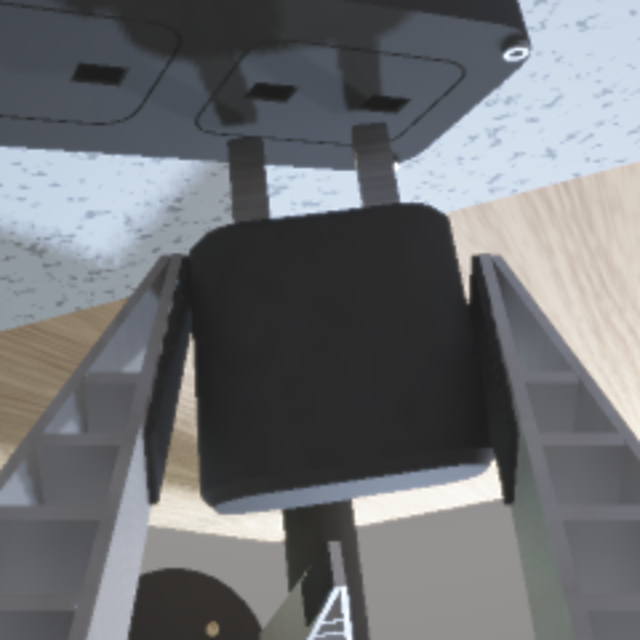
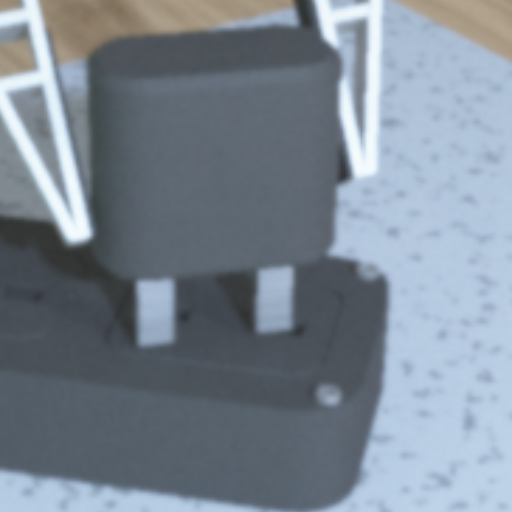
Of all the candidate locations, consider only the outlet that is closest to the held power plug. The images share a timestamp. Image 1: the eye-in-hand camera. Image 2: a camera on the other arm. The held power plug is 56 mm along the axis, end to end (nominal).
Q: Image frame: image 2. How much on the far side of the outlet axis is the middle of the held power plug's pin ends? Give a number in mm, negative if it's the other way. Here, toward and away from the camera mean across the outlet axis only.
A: -9

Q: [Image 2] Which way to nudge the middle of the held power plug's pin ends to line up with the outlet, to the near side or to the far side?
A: far side

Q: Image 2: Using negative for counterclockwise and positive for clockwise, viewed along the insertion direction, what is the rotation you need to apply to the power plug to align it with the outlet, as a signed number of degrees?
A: +25°

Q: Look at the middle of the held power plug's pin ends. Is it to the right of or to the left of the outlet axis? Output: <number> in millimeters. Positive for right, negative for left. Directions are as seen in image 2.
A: -2

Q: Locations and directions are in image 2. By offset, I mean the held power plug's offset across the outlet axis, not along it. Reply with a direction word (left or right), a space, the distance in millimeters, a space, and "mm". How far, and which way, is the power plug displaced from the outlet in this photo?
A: left 2 mm

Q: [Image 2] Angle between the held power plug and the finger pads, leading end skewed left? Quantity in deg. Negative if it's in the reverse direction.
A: 7

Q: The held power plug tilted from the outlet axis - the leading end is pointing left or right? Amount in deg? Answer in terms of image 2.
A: 0°
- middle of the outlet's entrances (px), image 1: [329, 98]
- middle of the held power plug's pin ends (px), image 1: [307, 134]
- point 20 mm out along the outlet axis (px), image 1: [346, 209]
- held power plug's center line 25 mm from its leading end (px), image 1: [324, 274]
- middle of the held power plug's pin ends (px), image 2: [213, 333]
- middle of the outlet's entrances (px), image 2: [226, 318]
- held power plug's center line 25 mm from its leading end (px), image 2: [214, 214]
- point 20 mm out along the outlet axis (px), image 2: [227, 225]
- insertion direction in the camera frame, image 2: [-0.03, 0.86, 0.51]
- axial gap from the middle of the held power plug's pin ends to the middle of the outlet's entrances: 2 mm
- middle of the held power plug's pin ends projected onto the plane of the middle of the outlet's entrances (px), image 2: [213, 343]
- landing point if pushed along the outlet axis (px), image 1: [305, 122]
